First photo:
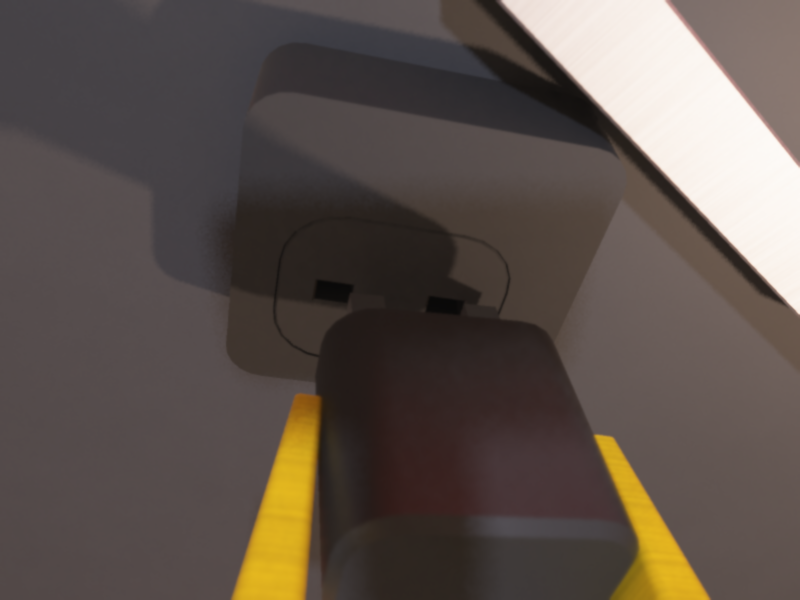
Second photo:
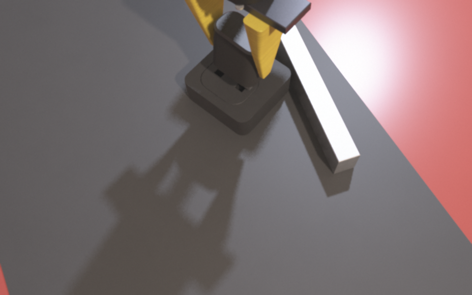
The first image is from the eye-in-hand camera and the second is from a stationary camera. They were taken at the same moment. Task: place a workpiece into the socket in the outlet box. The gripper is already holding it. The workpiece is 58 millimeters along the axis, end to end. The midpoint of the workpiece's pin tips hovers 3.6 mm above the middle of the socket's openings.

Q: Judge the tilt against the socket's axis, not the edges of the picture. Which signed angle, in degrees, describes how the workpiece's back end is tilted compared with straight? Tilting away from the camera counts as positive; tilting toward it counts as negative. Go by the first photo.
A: -1.9°
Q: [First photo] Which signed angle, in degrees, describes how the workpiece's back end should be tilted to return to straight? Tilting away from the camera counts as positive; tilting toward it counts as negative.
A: +1.9°
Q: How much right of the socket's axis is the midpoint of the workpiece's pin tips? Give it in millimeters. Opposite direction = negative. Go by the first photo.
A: +6.1
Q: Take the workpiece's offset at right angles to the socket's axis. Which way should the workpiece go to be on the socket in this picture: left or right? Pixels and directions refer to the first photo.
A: left
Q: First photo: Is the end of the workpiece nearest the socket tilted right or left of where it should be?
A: left
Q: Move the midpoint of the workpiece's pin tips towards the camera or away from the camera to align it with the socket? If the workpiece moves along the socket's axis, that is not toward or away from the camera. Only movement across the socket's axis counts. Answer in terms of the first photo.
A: away
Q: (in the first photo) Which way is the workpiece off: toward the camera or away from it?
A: Toward the camera, 1.2 mm.
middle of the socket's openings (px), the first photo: (389, 301)
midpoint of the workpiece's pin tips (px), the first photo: (421, 306)
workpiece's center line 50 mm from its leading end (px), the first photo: (472, 532)
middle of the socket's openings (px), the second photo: (229, 80)
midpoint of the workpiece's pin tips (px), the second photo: (237, 79)
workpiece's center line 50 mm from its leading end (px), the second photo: (241, 38)
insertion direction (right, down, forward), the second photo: [0.03, 0.44, 0.90]
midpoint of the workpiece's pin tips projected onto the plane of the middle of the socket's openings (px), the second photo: (237, 81)
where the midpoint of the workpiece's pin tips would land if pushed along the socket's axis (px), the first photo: (420, 294)
